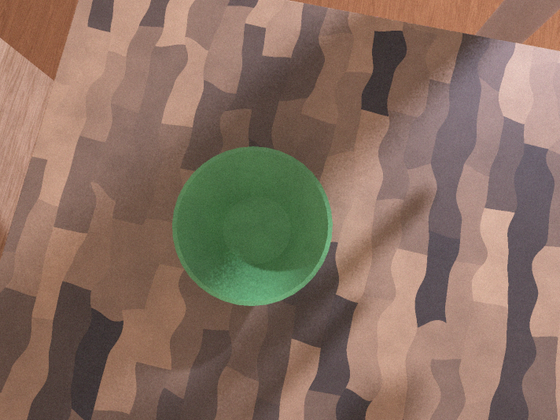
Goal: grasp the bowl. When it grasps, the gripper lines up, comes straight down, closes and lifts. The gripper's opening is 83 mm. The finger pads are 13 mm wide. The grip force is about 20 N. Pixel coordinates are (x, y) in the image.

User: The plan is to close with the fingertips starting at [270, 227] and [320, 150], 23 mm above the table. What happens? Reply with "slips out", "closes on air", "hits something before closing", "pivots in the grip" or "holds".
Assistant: pivots in the grip
